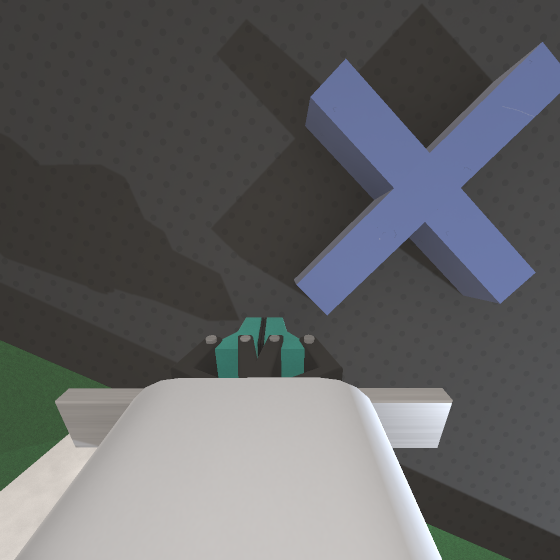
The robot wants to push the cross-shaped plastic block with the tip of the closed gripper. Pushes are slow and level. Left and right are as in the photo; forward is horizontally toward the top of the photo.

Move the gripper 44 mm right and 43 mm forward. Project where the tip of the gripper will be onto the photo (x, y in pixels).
(346, 259)

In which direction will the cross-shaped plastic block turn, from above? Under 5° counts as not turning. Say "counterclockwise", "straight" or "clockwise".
straight
